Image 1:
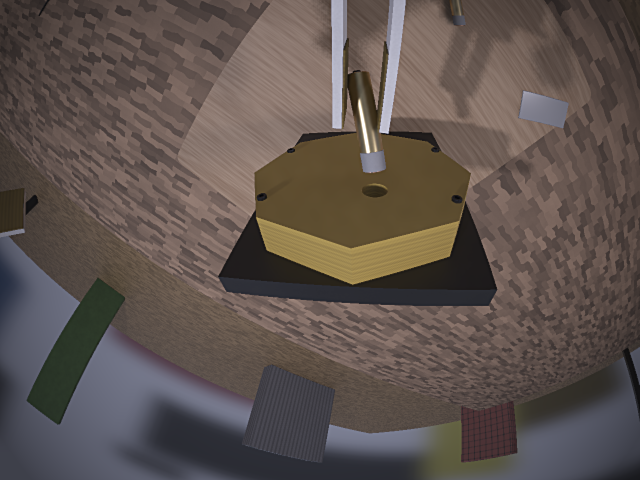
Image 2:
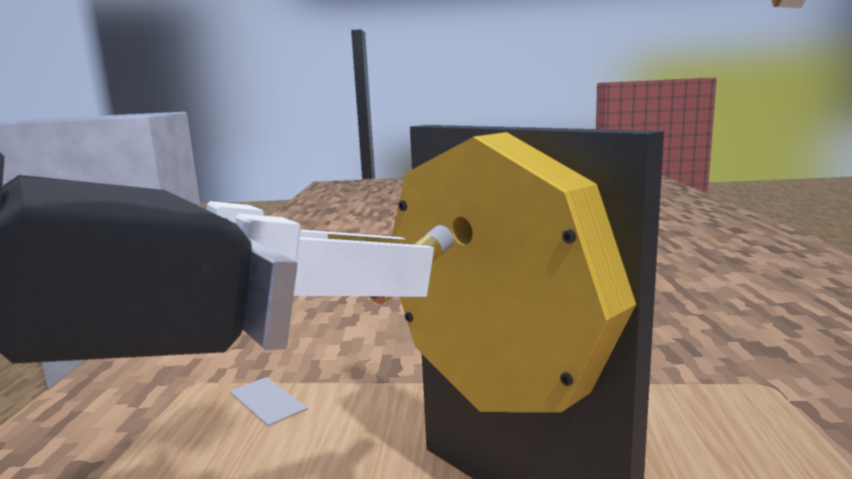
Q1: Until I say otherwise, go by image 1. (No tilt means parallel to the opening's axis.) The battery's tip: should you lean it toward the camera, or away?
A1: away
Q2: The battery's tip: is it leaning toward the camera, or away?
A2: toward
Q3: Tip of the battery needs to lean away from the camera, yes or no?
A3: Yes
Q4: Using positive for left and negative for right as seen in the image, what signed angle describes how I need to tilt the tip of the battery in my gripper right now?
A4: 7.8°
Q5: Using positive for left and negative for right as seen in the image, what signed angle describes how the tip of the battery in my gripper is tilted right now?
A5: -7.8°
